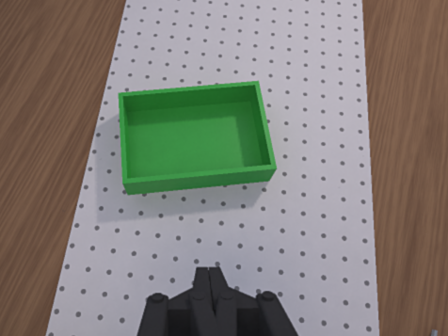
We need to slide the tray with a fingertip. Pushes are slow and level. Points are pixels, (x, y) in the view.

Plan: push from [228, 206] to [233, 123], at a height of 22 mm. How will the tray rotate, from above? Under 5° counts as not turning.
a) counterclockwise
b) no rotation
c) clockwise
a
